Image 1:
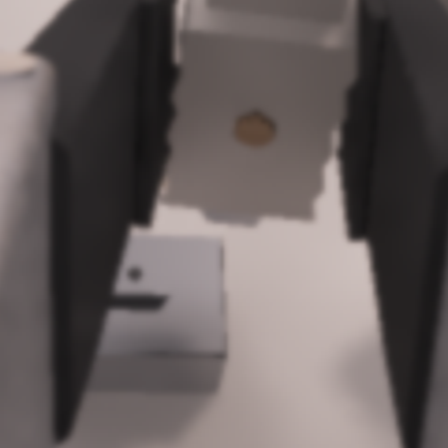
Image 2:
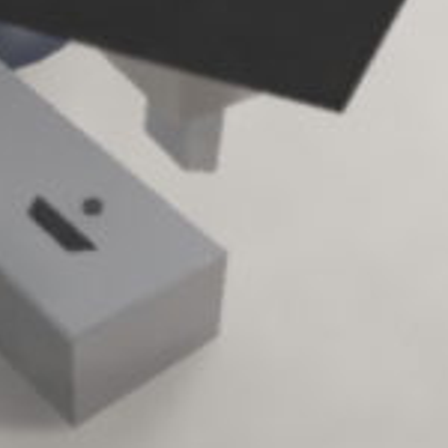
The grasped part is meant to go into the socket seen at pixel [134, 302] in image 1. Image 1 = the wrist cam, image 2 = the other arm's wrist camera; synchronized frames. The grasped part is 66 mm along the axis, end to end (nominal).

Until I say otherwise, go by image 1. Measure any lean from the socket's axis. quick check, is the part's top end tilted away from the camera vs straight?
yes

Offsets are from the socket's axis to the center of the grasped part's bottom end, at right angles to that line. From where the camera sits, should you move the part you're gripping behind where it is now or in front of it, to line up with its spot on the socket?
In front

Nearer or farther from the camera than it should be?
farther

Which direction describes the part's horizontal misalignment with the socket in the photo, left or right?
Right

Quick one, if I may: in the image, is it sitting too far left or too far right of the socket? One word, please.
right

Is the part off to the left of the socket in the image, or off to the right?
It's off to the right.

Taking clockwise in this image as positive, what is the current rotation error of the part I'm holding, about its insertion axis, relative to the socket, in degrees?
+6.0°

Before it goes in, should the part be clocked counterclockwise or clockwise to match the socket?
counterclockwise

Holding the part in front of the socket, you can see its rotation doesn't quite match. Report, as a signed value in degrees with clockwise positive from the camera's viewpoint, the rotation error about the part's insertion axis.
+6.0 degrees
